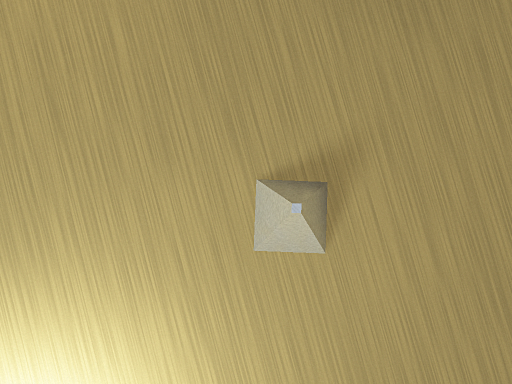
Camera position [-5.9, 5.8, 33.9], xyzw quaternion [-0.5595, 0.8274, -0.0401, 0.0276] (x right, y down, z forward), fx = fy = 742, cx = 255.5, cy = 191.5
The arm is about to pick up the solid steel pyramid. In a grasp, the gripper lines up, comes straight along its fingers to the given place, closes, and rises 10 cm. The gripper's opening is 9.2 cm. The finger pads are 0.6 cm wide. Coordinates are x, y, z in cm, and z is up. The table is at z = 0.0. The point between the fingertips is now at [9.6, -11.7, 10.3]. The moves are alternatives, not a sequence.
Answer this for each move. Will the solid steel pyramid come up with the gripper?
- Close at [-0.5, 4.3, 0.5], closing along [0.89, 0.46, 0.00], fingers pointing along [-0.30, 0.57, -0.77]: No.
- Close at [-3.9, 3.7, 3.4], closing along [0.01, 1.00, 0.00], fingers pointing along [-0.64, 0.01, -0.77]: No.
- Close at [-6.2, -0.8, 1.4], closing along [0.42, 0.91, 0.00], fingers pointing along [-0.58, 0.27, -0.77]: No.
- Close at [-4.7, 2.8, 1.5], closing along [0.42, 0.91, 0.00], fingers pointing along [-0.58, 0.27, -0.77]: Yes.
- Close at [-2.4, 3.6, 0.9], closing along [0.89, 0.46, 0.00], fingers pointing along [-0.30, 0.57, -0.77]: No.
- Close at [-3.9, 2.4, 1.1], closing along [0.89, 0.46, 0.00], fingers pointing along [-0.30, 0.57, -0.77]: No.
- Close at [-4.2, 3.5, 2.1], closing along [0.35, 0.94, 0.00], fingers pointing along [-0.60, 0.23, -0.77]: Yes.
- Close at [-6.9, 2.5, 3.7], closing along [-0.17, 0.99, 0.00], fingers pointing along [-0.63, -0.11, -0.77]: No.
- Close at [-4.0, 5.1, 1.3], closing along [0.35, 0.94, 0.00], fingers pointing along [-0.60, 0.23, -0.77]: Yes.
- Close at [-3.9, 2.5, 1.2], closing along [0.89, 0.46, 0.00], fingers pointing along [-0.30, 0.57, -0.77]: No.
